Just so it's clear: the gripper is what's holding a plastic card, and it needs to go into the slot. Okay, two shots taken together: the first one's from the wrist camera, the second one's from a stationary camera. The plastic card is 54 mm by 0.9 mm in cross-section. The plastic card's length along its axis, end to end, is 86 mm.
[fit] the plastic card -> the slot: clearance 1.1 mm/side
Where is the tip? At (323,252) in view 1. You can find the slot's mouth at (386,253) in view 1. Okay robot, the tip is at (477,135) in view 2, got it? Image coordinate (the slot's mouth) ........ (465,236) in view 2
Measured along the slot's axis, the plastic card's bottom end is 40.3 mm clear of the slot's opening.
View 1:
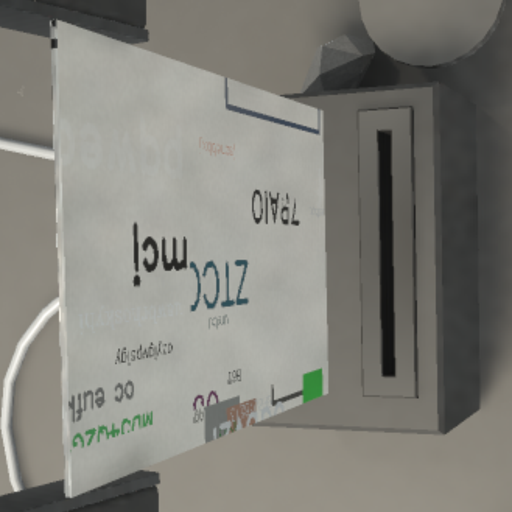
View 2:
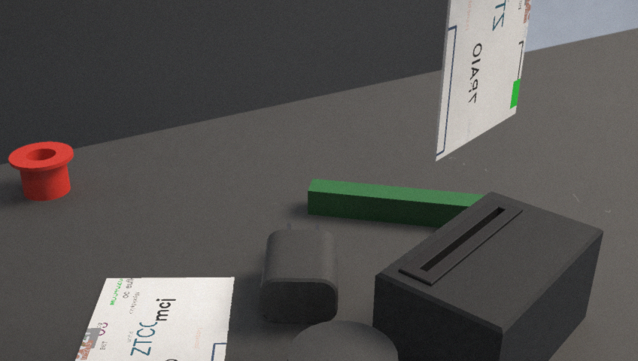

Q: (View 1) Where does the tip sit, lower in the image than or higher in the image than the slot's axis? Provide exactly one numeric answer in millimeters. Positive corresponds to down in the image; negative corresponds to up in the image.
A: -0.4

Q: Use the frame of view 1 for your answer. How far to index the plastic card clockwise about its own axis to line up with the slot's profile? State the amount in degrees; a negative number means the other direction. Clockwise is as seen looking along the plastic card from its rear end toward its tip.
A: 0

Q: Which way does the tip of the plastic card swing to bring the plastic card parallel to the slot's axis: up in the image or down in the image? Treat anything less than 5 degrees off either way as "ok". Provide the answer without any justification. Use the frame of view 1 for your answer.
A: ok
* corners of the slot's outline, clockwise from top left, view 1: (377,130), (390,129), (394,376), (382,375)
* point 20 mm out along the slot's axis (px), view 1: (358,254)
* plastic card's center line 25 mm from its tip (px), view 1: (272,254)
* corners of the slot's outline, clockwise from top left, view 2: (419,267), (498,206), (505,209), (426,271)
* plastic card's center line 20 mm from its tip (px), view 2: (484,79)
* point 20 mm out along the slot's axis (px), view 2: (470,187)
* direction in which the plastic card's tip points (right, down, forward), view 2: [-0.02, 0.89, 0.45]
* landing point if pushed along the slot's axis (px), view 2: (465,237)
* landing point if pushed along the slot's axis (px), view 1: (384,251)
